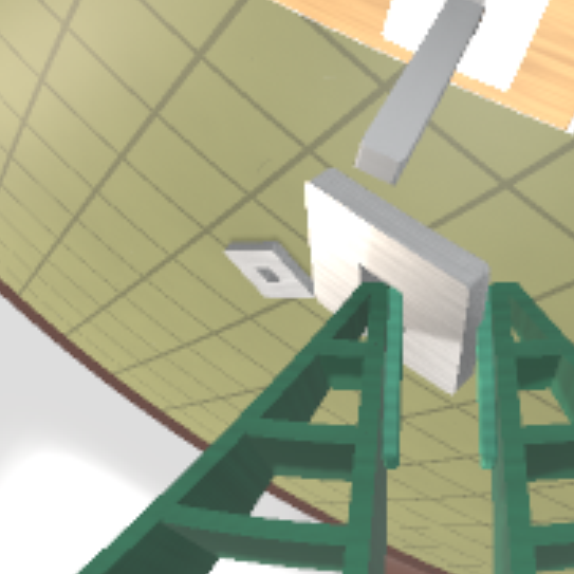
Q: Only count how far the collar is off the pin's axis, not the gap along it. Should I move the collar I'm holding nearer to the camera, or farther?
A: I should move it nearer.
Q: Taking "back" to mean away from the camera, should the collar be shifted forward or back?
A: forward
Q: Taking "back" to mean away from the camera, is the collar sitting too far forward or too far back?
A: too far back
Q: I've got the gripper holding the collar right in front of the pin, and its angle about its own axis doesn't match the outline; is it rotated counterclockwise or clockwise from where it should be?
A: It's rotated 15° counterclockwise from where it should be.
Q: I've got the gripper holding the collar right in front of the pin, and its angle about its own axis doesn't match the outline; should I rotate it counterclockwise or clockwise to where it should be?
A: Rotate it 15° clockwise.
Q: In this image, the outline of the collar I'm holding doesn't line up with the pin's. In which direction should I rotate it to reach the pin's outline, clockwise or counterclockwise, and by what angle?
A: Clockwise, 15°.
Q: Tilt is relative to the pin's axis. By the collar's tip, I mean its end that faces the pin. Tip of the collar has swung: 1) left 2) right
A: 2
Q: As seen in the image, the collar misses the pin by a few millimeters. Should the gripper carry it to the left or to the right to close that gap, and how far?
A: To the left, 10 mm
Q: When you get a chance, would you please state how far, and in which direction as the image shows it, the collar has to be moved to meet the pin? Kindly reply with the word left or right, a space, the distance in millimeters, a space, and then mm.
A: left 10 mm
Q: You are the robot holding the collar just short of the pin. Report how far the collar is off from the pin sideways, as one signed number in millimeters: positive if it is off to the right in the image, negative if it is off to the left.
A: +10 mm
